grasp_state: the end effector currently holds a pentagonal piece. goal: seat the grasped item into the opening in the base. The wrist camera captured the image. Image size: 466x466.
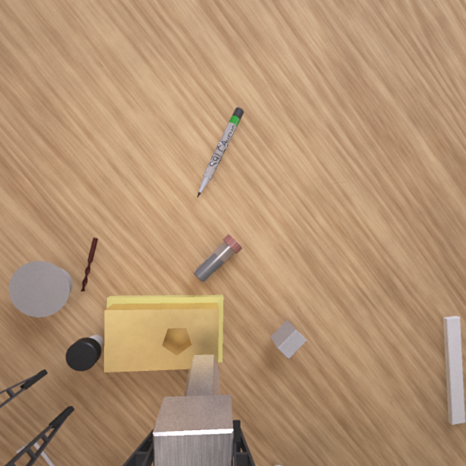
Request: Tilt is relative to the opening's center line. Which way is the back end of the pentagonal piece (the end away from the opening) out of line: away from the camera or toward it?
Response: Away from the camera
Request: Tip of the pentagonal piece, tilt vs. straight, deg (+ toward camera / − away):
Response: 2°
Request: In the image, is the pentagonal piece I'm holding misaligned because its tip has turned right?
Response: Yes
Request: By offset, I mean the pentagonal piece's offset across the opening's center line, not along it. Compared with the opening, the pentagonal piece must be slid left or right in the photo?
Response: Left
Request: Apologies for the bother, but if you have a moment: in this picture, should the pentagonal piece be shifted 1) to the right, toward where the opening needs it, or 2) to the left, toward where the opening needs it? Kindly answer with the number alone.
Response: 2
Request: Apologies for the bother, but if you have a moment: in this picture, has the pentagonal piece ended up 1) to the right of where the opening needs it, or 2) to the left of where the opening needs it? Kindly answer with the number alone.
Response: 1
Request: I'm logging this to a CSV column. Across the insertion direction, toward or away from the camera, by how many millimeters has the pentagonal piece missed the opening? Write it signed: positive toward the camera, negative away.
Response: -12.0
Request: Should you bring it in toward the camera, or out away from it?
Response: In toward the camera
